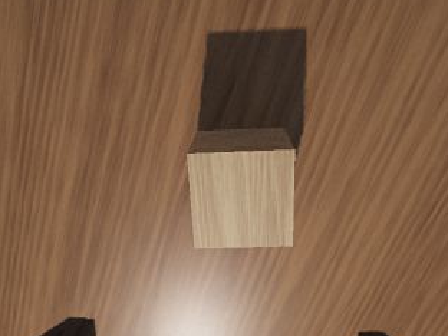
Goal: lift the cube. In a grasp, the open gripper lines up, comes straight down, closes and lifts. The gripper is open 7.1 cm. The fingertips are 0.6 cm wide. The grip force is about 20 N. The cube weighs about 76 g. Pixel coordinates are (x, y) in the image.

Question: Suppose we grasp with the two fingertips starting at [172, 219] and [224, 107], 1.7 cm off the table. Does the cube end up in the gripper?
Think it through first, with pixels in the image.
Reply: Way in: clear.
The fingers overlap it by 3.3 cm from their tips.
They meet a corner or a slope.
That's too steep for friction to hold.
Answer: No
